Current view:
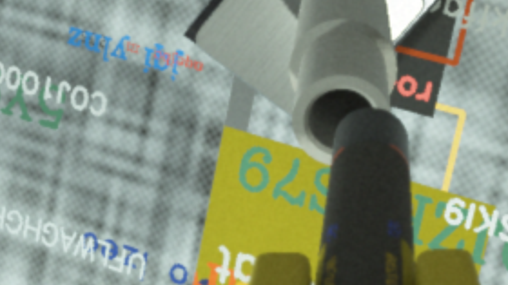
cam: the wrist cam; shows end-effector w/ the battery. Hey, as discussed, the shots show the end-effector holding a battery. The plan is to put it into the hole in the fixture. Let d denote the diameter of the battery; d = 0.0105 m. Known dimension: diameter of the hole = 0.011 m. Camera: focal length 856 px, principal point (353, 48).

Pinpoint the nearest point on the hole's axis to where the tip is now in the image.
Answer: (340, 172)
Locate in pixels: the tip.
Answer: (371, 140)
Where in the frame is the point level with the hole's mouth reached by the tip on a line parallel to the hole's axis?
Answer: (368, 93)
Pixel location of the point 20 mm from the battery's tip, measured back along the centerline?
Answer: (368, 213)
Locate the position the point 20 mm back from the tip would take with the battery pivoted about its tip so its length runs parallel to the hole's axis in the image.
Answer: (375, 213)
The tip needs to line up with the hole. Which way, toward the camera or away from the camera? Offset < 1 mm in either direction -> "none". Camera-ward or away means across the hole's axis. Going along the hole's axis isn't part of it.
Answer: away
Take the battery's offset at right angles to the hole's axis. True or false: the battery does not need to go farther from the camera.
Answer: False
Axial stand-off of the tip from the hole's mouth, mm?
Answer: 17.4 mm
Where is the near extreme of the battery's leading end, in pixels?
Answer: (371, 107)
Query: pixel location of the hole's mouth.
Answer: (342, 121)
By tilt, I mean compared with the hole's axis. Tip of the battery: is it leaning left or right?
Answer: Right.
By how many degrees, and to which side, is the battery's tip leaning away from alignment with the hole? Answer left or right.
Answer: 2 degrees, right
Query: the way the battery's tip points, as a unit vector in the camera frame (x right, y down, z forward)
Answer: [0.04, -0.34, 0.94]
